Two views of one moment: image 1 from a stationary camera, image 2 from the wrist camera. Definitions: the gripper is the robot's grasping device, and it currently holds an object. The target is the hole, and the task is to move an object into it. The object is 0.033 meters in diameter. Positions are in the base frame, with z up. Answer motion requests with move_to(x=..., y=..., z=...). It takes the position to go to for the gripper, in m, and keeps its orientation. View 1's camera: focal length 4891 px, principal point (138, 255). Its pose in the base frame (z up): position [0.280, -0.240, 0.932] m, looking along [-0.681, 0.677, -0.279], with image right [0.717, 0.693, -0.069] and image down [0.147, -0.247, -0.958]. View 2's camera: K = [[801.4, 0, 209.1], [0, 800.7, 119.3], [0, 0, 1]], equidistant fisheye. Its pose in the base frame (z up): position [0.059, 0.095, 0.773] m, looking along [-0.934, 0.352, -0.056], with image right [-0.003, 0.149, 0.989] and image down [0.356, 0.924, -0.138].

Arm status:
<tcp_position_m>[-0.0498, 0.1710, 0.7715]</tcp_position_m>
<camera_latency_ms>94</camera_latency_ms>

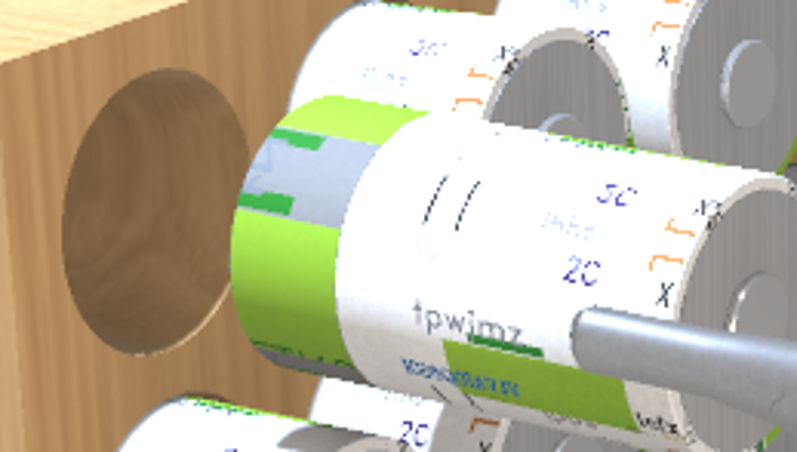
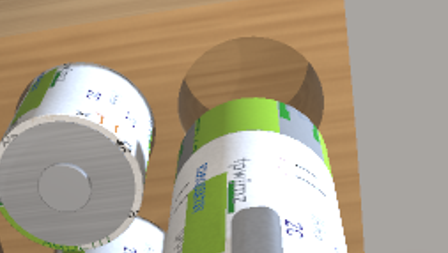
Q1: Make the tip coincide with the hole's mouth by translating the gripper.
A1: move_to(x=-0.0686, y=0.1642, z=0.7729)
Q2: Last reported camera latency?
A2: 94 ms
